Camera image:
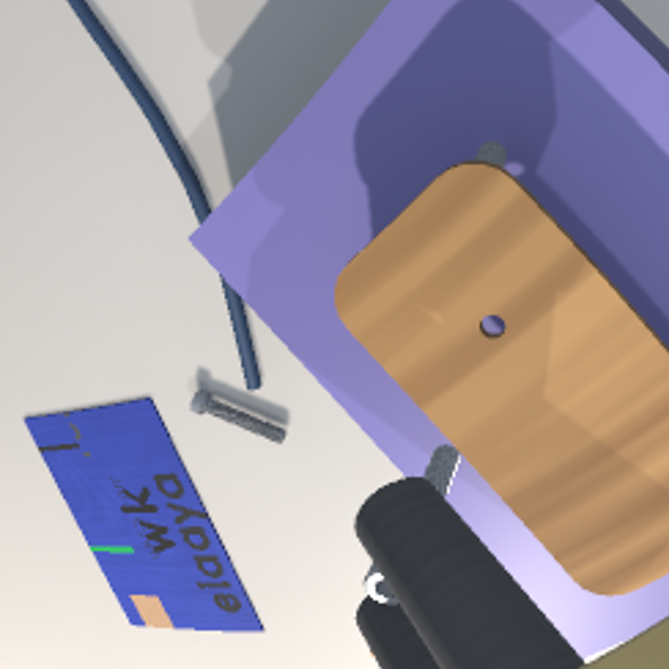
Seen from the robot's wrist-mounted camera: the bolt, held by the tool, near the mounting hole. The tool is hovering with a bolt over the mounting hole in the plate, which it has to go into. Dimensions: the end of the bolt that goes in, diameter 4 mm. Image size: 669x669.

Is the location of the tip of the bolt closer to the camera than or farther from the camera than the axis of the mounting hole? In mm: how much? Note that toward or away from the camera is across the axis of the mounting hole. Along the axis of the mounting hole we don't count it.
Farther, 5.3 mm
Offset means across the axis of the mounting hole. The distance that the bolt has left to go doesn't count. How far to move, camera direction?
5.3 mm toward the camera.
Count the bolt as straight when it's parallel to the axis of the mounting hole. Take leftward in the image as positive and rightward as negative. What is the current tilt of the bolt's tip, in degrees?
2.9°
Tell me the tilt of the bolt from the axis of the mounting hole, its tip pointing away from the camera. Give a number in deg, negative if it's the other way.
-0.7
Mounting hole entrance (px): (492,326)
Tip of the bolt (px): (446,455)
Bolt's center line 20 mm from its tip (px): (402,559)
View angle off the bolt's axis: 40.5°
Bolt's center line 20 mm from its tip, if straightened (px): (395,554)
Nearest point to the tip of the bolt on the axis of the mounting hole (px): (450,422)
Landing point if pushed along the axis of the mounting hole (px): (490,357)
